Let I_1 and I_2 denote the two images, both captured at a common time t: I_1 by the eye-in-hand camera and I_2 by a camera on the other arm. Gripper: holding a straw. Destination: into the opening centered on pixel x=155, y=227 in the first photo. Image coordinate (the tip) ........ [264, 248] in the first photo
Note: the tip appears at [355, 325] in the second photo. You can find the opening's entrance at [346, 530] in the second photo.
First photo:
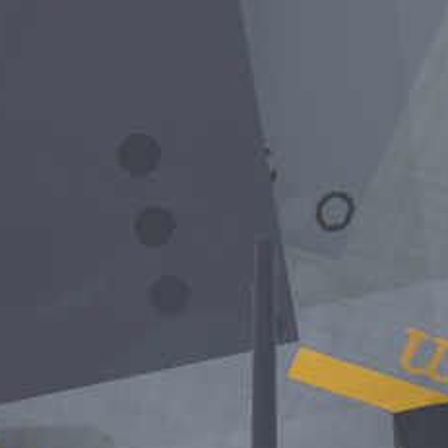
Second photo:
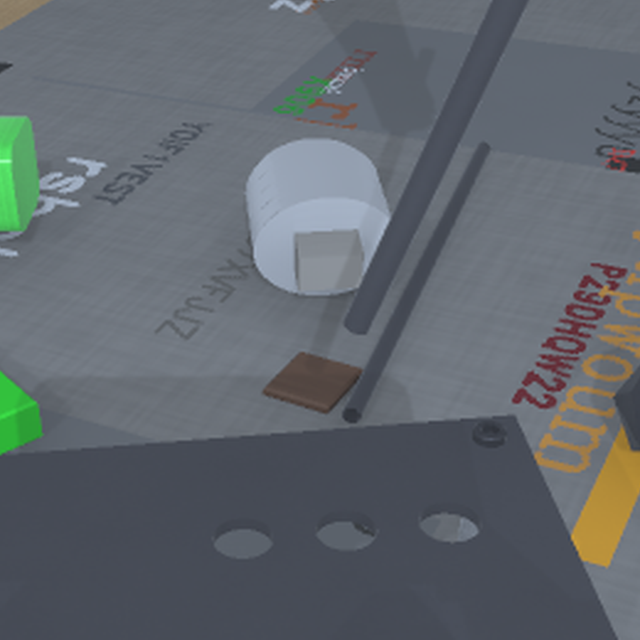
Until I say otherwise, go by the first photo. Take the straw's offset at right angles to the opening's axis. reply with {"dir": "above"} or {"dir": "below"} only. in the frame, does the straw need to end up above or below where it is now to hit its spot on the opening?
{"dir": "below"}
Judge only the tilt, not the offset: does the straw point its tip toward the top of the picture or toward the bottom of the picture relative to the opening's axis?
up
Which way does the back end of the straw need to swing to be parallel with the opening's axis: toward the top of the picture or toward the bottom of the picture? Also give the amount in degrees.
up, 19 deg
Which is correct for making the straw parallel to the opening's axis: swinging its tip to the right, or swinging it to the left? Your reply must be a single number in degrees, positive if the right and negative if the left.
-3
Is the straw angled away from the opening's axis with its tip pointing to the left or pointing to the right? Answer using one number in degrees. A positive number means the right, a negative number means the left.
3
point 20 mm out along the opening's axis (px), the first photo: [154, 253]
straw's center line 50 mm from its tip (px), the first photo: [264, 424]
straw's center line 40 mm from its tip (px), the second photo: [479, 66]
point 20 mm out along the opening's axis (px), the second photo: [353, 415]
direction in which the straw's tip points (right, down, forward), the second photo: [-0.25, 0.62, 0.74]
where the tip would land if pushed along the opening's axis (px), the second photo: [349, 443]
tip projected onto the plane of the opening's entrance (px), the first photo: [257, 222]
